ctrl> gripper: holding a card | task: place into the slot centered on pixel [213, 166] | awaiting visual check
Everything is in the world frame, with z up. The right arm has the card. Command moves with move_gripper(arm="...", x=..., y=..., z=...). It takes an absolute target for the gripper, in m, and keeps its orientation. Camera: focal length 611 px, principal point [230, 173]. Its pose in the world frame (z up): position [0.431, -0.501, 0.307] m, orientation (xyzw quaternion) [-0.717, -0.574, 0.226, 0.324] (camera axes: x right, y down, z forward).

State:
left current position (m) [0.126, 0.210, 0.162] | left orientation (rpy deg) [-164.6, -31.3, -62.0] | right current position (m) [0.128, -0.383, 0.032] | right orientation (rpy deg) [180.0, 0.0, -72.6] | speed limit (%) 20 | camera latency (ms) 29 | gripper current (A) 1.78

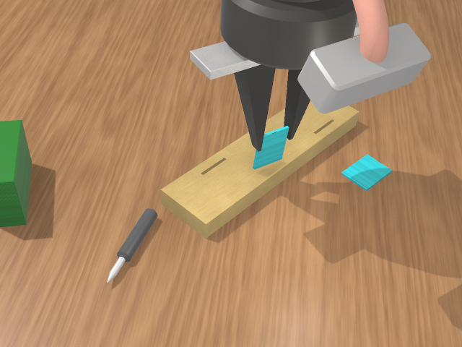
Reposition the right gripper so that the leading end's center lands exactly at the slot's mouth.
move_gripper(arm="right", x=0.120, y=-0.421, z=0.029)
